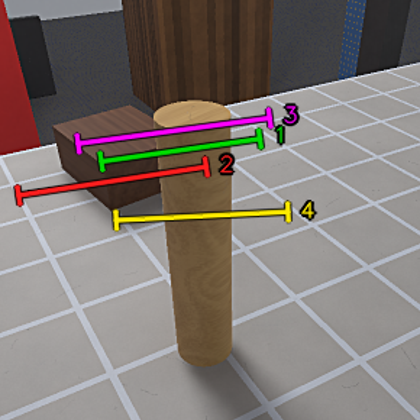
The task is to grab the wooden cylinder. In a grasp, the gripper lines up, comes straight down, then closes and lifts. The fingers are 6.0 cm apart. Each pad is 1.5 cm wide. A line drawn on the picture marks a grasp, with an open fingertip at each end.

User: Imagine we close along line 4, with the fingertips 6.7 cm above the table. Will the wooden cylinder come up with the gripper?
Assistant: Yes
